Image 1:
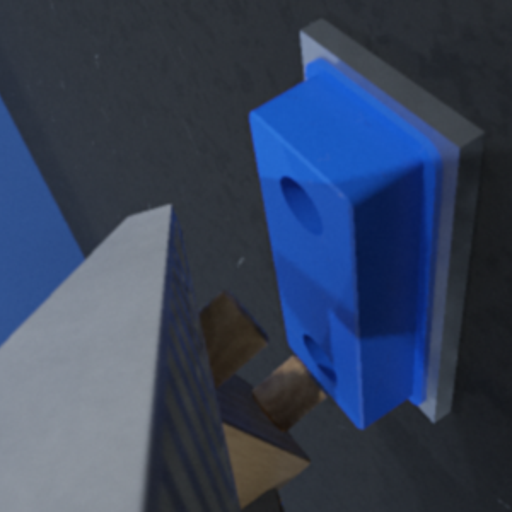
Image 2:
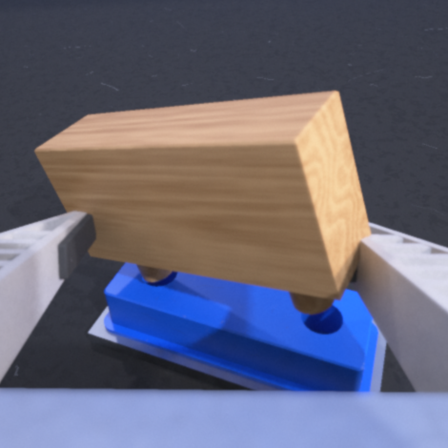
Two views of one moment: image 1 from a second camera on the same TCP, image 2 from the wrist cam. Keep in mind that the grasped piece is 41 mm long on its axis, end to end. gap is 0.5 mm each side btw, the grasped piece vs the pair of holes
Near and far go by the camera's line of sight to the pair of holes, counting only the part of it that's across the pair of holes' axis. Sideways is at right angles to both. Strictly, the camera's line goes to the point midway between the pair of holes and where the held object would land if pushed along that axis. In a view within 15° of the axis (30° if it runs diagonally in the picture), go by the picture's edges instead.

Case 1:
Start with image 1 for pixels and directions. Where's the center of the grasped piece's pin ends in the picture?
(285, 348)

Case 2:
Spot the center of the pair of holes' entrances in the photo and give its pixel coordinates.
(311, 290)

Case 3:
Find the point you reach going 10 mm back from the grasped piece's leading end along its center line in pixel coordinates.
(235, 391)

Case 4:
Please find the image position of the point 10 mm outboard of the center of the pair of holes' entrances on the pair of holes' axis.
(259, 324)

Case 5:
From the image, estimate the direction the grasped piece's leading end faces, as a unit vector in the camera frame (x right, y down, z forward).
[0.75, -0.66, -0.01]

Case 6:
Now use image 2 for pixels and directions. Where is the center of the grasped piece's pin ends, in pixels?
(227, 284)

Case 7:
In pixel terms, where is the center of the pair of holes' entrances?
(235, 293)

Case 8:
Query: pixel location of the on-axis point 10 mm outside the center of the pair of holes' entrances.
(234, 264)

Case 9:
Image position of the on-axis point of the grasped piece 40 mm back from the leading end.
(166, 130)

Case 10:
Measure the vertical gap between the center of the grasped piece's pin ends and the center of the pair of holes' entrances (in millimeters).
9 mm

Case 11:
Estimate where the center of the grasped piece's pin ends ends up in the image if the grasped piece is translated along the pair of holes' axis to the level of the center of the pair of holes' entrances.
(229, 312)

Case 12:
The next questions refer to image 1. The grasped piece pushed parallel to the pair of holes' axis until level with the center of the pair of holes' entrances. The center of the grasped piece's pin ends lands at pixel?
(335, 315)

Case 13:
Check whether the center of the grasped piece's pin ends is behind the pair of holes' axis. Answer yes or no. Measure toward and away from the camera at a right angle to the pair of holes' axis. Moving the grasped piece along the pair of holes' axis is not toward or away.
No

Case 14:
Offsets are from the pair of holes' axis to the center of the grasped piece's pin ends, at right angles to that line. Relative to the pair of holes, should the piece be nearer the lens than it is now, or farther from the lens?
Farther

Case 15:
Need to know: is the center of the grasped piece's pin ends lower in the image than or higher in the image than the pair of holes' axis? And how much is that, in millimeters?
Lower, 5 mm

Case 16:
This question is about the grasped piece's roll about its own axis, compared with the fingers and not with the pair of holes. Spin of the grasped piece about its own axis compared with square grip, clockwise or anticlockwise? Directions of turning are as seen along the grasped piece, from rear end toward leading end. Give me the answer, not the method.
Clockwise

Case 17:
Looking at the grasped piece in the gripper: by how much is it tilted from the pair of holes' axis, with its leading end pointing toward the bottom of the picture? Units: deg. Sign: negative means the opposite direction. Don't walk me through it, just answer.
-8

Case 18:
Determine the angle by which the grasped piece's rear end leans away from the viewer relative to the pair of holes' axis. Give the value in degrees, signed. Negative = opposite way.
15

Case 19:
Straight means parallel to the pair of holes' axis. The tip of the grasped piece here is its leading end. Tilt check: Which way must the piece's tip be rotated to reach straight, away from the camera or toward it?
The tip must be rotated 15° away from the camera.

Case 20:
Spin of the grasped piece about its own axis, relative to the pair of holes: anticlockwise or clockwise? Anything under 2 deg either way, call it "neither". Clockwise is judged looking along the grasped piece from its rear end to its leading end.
Clockwise
